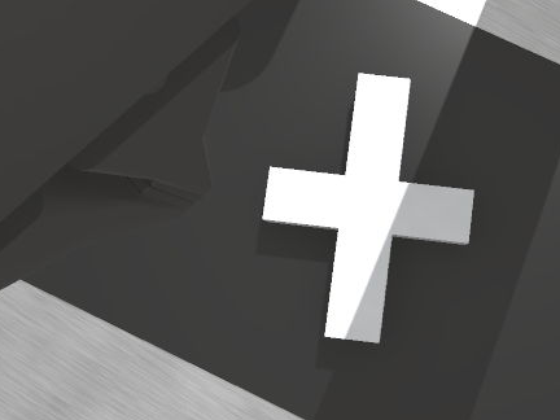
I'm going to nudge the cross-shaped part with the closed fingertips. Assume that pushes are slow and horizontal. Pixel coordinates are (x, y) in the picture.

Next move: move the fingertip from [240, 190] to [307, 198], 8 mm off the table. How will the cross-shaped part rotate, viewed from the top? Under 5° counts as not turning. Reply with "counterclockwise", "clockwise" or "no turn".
no turn
